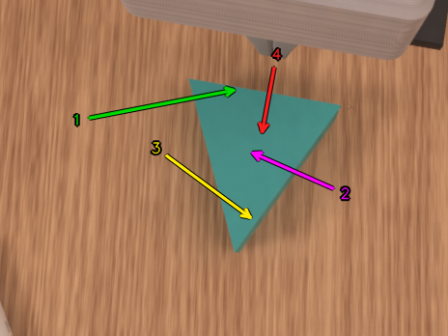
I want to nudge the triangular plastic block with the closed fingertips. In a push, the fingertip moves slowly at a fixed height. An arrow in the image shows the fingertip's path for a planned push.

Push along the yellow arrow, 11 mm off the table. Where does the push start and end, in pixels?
From (166, 155) to (249, 217)

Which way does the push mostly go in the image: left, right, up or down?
right

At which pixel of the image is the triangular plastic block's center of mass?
(256, 149)

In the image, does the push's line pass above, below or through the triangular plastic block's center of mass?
Below it

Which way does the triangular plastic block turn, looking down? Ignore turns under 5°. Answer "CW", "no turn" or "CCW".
CCW
